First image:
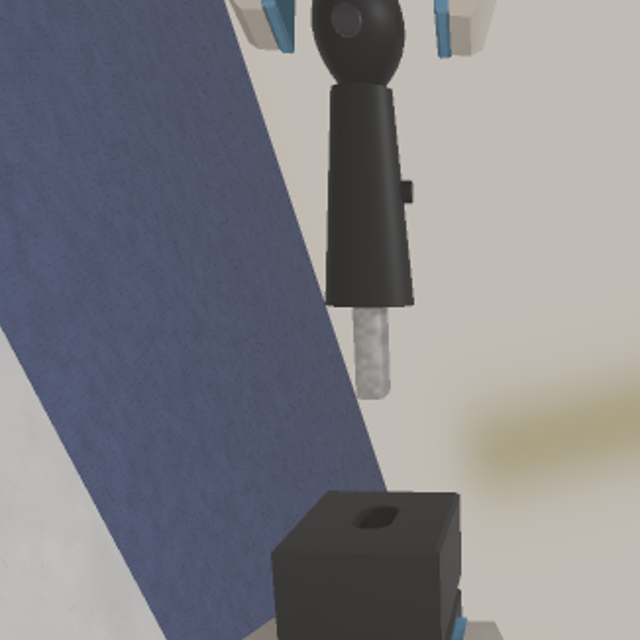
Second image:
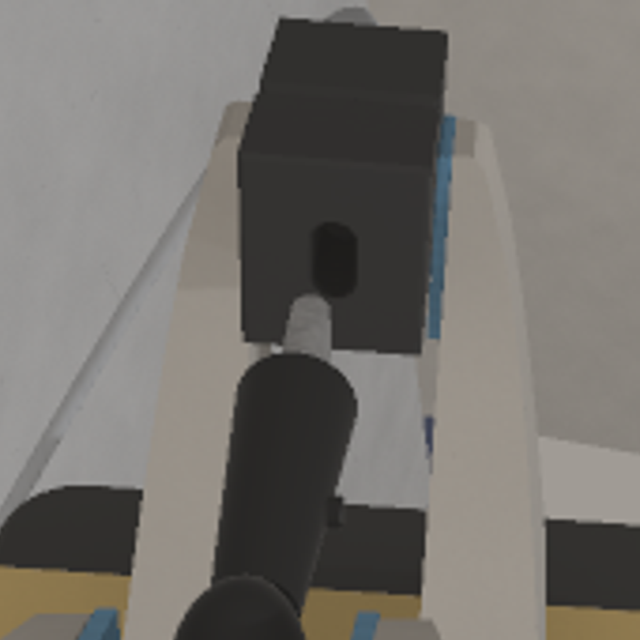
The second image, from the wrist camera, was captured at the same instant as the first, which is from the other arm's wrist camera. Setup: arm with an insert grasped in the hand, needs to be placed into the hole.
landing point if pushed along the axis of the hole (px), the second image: [330, 237]
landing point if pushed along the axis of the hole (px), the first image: [378, 509]
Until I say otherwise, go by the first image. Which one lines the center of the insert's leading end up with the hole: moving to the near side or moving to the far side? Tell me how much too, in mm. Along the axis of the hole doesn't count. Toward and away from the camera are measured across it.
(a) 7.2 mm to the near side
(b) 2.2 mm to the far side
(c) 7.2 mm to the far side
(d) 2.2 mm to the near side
d
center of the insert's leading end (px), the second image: [312, 328]
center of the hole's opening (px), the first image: [375, 516]
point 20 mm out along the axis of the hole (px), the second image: [298, 437]
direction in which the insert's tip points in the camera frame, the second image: [0.01, -0.59, 0.81]
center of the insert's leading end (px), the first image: [373, 394]
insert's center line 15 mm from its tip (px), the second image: [282, 476]
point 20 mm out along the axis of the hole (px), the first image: [366, 298]
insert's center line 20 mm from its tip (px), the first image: [364, 165]
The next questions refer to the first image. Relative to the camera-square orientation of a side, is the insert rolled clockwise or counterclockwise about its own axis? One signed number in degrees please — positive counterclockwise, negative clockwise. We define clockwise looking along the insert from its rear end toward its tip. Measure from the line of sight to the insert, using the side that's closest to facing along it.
-9.2
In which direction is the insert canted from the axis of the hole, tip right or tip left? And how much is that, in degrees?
0.0°
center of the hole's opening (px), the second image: [332, 261]
